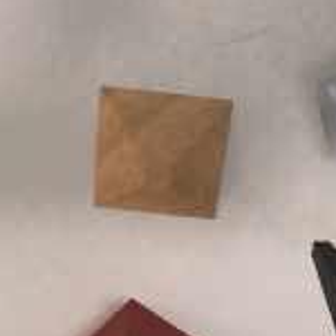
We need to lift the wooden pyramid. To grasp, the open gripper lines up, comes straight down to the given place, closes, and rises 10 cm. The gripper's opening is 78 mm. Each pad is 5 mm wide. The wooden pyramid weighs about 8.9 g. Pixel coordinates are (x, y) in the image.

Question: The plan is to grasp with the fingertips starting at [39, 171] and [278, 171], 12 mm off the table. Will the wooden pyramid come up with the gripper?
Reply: No.
